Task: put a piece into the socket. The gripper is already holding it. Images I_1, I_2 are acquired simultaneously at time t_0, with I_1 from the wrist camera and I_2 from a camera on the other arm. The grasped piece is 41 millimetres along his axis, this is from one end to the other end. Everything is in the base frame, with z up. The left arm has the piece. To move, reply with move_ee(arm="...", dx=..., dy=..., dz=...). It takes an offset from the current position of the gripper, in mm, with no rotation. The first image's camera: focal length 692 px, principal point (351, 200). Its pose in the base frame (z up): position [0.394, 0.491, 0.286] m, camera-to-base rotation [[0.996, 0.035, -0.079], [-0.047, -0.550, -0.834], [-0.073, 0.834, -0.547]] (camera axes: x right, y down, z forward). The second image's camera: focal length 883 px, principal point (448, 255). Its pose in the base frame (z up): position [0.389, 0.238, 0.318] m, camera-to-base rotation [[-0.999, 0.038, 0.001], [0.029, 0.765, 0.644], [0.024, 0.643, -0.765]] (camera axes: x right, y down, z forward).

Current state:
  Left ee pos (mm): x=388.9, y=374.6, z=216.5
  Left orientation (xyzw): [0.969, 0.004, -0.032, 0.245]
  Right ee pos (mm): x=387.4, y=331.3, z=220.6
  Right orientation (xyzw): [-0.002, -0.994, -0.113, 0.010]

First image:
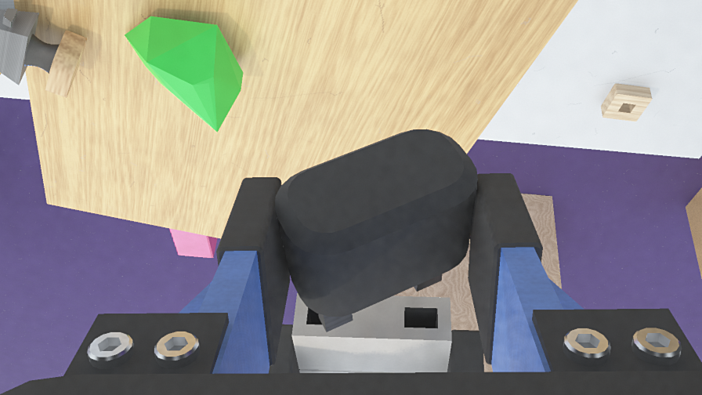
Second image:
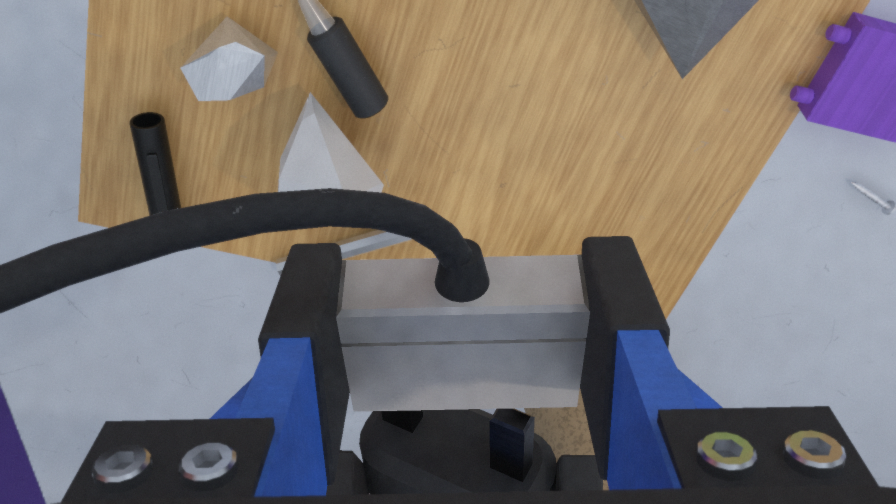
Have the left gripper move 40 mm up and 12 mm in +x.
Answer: move_ee(arm="left", dx=12.0, dy=0.0, dz=40.0)

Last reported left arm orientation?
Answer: [0.969, 0.004, -0.032, 0.245]
